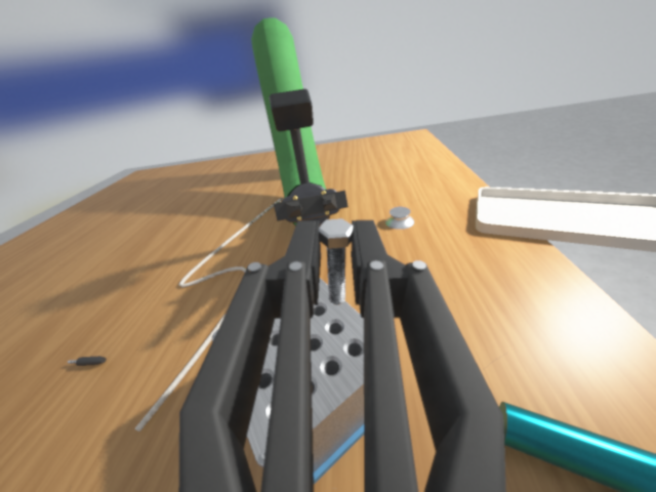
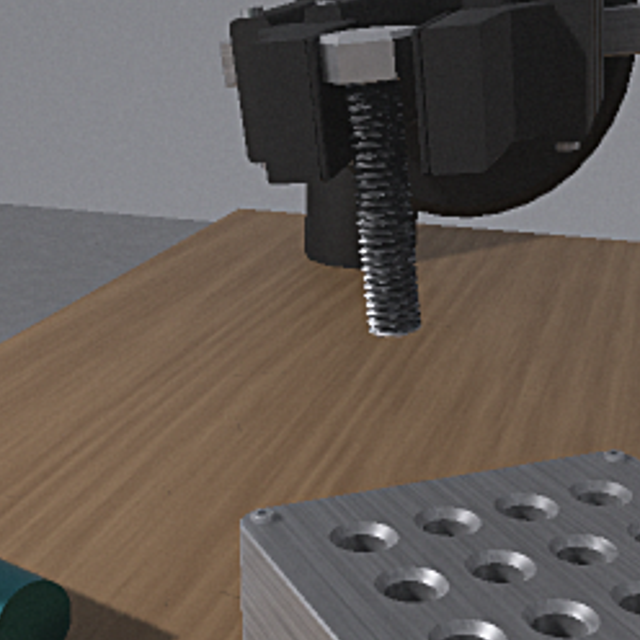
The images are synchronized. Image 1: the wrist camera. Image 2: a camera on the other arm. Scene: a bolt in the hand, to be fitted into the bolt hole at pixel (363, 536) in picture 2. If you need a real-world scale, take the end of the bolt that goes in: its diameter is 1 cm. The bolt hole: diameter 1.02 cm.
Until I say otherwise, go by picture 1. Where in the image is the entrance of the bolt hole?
[354, 347]
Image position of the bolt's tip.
[336, 299]
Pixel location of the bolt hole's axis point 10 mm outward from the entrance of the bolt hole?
[352, 339]
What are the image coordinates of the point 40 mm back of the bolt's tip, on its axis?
[336, 243]
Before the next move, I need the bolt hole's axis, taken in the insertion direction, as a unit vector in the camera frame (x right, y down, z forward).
[0.15, 0.79, 0.60]
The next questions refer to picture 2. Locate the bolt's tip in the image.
[395, 329]
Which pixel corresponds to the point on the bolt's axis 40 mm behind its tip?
[374, 96]
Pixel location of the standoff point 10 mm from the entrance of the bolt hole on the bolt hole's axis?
[364, 492]
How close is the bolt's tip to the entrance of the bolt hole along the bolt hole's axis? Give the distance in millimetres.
45 mm
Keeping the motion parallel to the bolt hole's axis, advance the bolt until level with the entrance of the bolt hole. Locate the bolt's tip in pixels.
[387, 550]
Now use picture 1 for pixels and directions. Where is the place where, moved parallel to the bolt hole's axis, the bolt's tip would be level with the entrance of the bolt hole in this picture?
[345, 342]
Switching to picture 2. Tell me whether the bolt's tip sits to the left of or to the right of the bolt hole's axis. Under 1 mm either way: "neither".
right
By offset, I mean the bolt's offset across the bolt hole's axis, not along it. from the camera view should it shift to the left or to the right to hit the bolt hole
to the left
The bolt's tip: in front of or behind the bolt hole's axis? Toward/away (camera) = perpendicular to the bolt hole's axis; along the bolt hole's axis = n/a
in front
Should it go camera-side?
No.
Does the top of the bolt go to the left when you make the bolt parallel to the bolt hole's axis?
no
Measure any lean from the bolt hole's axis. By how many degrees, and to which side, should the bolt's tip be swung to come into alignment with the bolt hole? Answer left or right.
7 degrees, left
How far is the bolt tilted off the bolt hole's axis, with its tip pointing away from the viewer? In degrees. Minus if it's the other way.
0
